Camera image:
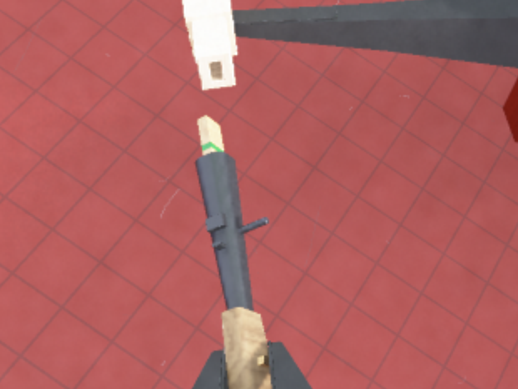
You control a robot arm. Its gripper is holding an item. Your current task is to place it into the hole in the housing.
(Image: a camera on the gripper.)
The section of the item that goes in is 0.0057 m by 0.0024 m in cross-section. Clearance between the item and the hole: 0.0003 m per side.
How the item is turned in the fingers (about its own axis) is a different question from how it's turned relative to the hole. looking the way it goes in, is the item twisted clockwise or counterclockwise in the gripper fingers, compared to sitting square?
counterclockwise
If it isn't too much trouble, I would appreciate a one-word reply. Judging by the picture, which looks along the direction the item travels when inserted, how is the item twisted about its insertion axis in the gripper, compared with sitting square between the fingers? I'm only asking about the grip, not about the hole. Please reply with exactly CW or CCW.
CCW
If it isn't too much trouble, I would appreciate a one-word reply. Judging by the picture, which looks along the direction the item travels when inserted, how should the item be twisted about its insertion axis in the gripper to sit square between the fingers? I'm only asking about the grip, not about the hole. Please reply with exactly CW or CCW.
CW
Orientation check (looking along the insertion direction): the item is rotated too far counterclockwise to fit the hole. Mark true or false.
True
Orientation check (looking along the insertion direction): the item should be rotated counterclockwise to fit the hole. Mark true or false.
False
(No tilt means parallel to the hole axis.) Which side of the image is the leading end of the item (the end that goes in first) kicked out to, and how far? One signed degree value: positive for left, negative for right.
3°
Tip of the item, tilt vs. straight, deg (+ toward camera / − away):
6°
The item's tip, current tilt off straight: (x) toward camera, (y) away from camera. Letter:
x
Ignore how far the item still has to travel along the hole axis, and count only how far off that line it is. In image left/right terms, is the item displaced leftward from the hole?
Yes
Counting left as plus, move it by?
-3.1 mm
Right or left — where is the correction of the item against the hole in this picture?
Right
